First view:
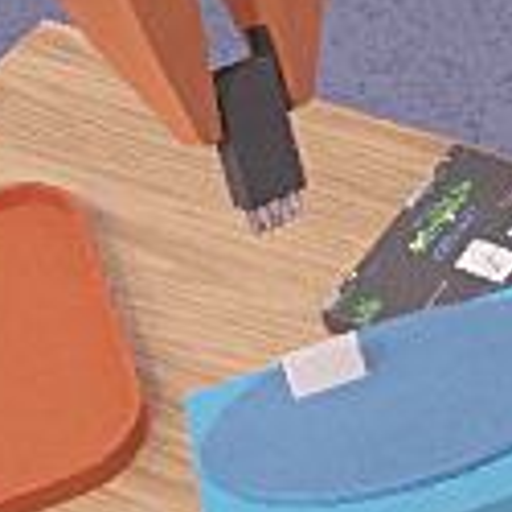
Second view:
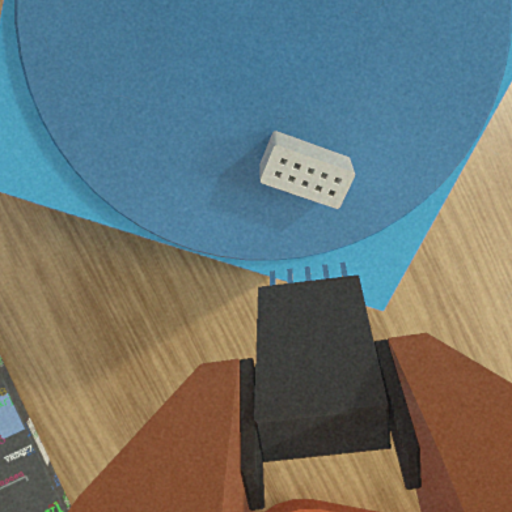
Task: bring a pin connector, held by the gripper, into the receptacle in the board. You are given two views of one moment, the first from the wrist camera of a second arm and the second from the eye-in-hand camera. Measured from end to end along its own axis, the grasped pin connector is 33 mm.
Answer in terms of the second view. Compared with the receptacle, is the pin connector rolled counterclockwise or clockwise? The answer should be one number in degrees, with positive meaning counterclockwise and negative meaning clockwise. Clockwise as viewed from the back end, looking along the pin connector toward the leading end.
+29
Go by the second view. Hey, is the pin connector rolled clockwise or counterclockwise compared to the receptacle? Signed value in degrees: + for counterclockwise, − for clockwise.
+29
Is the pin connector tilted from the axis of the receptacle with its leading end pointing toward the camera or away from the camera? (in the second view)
Away
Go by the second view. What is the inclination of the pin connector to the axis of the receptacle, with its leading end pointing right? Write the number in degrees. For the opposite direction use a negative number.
+1
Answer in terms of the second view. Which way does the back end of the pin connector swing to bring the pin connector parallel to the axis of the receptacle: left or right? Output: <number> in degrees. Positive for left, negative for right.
-1
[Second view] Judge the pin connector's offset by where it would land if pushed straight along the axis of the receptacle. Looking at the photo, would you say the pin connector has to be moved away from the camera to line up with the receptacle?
No
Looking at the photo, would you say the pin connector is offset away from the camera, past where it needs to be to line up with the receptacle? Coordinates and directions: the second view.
Yes
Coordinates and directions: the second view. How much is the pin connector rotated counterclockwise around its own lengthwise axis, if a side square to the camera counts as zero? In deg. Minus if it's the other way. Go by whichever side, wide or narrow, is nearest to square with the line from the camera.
+2
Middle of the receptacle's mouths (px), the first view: [319, 349]
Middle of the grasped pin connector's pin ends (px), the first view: [279, 226]
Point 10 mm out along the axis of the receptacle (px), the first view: [304, 303]
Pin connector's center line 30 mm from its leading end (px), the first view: [238, 79]
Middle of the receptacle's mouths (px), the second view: [307, 177]
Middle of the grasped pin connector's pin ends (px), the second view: [308, 276]
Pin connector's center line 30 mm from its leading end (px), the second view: [322, 418]
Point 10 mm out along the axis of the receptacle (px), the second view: [312, 203]
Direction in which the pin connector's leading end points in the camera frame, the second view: [-0.01, -0.47, 0.88]
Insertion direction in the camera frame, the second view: [-0.04, -0.49, 0.87]
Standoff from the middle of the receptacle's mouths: 25 mm
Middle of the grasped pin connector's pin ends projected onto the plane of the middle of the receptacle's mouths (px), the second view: [297, 201]
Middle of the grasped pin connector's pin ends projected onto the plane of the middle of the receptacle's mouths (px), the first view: [315, 342]
